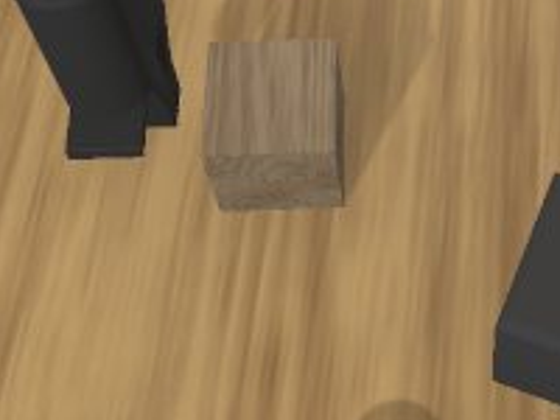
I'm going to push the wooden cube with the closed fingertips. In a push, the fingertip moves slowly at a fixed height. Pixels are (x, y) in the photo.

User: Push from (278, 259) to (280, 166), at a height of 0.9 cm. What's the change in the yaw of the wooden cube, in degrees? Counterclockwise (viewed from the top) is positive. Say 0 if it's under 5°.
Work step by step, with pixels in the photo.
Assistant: In the photo, it goes mostly up.
The center of mass is at (277, 126). Projected to the push's height, it's at (281, 143).
The push's line passes through the center of mass.
Pushing up, through the center of mass, slides it with almost no turn.
Answer: 0
